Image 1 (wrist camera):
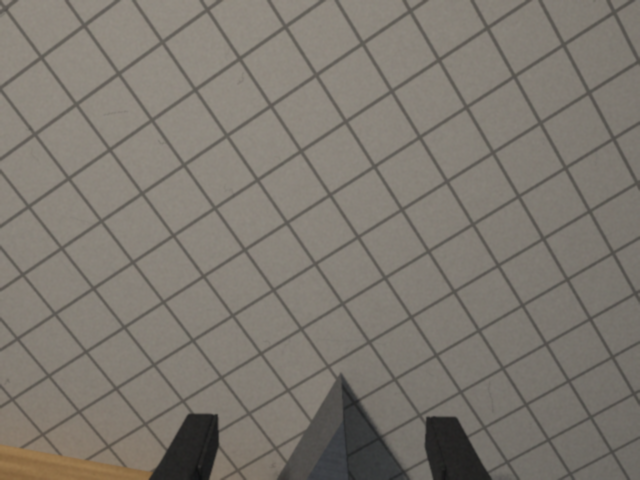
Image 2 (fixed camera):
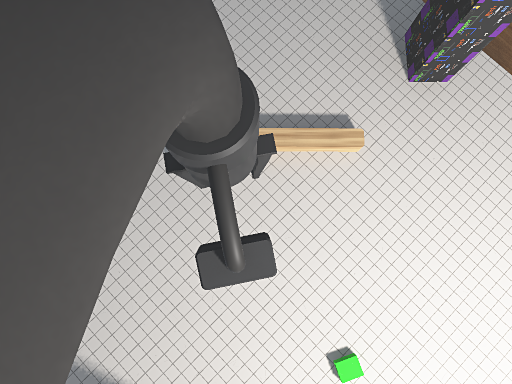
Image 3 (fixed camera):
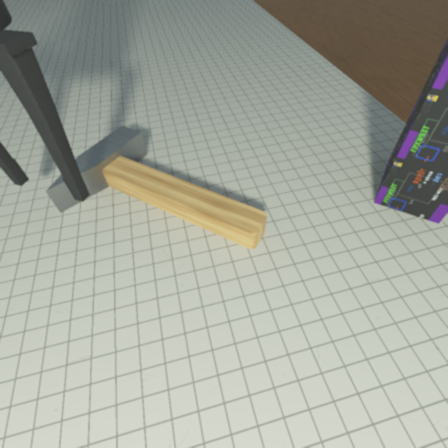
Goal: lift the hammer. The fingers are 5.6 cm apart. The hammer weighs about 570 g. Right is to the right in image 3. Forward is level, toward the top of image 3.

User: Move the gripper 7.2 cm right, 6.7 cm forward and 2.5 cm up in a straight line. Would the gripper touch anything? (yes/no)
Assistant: no
